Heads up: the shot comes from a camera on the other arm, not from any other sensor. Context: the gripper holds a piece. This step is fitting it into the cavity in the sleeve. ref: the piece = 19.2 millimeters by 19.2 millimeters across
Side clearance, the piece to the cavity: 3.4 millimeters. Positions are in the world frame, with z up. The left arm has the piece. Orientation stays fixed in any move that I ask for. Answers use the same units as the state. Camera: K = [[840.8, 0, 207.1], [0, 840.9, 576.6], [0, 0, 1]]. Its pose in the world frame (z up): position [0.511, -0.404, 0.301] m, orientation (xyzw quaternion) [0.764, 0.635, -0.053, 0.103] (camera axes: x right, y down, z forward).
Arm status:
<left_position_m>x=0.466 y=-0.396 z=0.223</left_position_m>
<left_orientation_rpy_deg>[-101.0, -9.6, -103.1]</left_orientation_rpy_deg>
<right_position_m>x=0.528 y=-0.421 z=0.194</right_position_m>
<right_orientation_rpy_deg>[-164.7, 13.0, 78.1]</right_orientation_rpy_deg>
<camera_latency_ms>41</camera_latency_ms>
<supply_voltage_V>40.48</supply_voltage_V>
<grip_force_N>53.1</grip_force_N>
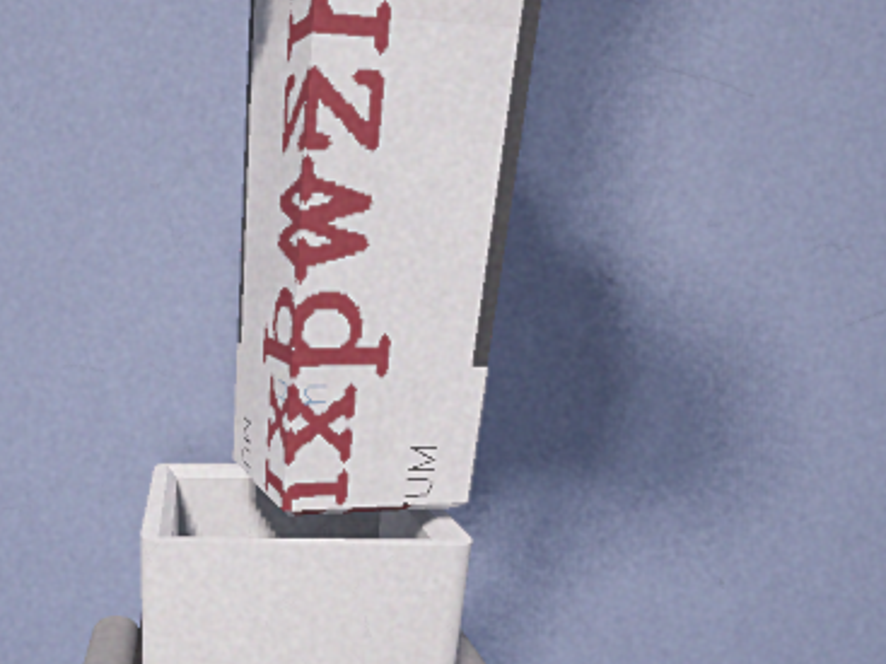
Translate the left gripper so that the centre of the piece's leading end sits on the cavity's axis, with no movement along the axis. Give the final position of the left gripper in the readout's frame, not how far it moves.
x=0.465 y=-0.401 z=0.223
